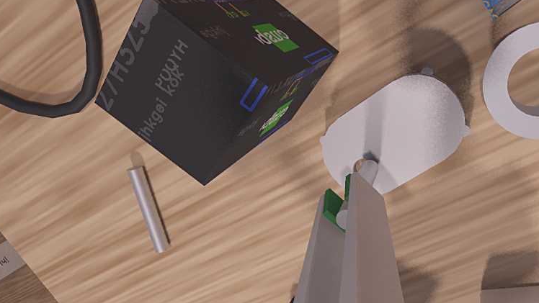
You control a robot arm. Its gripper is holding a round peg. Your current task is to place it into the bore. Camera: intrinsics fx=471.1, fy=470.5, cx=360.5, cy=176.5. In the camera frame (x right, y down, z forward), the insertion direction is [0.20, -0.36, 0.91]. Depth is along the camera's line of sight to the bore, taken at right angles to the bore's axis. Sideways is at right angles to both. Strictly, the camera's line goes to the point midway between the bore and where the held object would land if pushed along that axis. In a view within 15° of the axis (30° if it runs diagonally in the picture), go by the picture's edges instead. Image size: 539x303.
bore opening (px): (364, 170)
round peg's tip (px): (370, 168)
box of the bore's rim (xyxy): [353, 159, 376, 180]
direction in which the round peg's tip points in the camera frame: [0.18, -0.38, 0.91]
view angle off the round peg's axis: 24 deg
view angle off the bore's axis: 24 deg
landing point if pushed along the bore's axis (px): (371, 165)
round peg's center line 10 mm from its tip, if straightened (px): (365, 176)
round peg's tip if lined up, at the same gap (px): (363, 172)
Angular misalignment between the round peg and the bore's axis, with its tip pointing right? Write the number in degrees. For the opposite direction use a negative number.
-1
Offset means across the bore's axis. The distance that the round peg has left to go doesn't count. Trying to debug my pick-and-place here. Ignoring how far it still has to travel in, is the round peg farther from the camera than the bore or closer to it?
Closer
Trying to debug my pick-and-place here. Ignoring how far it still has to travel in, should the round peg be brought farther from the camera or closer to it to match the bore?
Farther
